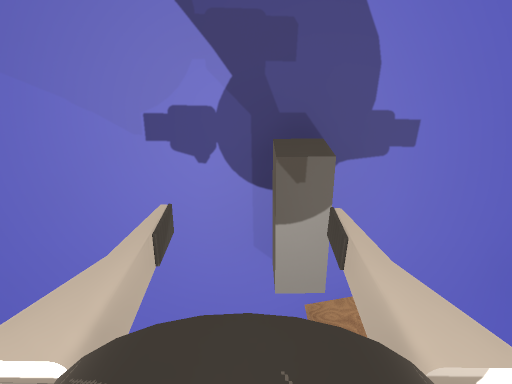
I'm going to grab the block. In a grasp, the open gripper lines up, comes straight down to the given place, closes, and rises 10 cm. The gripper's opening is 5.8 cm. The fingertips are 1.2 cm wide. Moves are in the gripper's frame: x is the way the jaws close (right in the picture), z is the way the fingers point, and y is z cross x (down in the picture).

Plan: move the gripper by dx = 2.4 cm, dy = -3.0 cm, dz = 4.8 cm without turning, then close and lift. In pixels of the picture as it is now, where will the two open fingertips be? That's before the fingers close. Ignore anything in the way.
(243, 113) and (366, 116)

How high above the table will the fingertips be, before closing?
0.8 cm

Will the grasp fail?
Yes

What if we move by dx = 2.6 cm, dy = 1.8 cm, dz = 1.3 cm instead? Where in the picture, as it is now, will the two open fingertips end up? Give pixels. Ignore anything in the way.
(243, 241) and (377, 244)

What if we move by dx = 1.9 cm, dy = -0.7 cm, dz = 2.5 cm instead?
(229, 176) and (363, 179)
